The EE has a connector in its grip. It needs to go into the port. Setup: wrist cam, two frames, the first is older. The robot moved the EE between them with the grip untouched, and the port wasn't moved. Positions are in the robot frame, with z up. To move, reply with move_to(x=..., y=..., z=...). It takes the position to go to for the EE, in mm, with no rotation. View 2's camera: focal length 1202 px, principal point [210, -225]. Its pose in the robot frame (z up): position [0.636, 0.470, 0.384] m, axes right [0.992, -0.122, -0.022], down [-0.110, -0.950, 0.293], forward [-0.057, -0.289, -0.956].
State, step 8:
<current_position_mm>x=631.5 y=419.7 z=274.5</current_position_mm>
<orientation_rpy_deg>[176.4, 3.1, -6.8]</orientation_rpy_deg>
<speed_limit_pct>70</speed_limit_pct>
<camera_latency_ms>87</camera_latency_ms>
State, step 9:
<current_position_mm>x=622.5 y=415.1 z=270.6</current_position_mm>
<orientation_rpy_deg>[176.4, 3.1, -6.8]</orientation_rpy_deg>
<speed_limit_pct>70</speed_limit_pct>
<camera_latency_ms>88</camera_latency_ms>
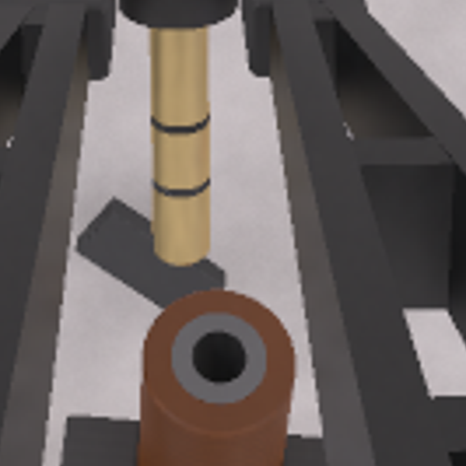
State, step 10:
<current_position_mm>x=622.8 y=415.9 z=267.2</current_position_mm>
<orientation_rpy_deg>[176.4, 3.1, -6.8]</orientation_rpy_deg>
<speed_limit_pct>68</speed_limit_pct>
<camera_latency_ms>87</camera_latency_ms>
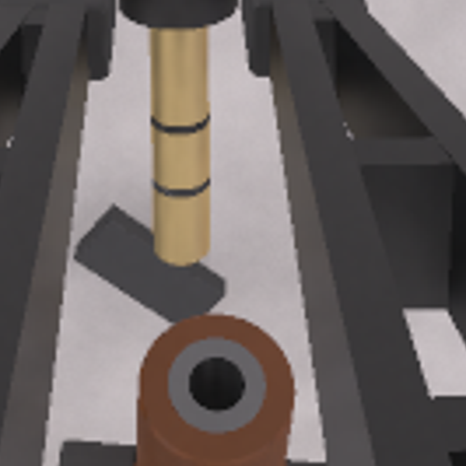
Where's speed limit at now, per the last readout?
68%
